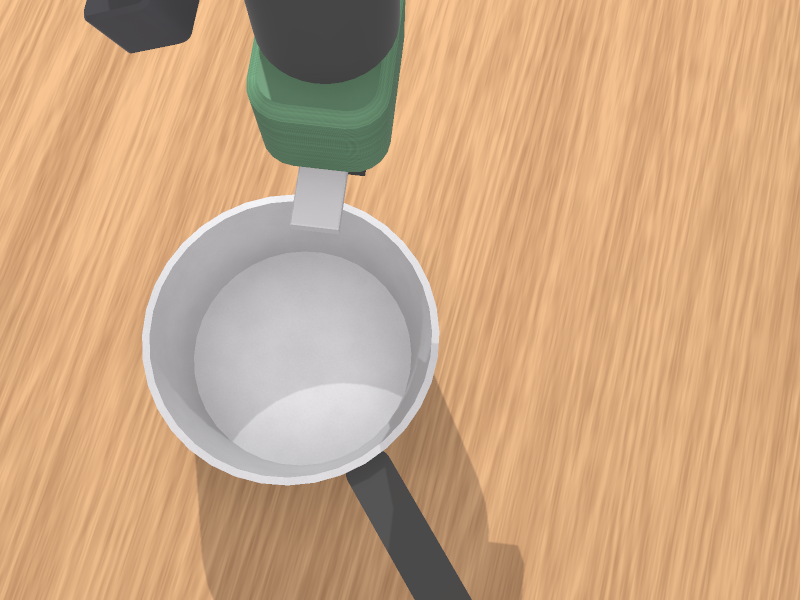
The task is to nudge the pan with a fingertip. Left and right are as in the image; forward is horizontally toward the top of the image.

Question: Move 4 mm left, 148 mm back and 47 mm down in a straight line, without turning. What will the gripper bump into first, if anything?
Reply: The pan
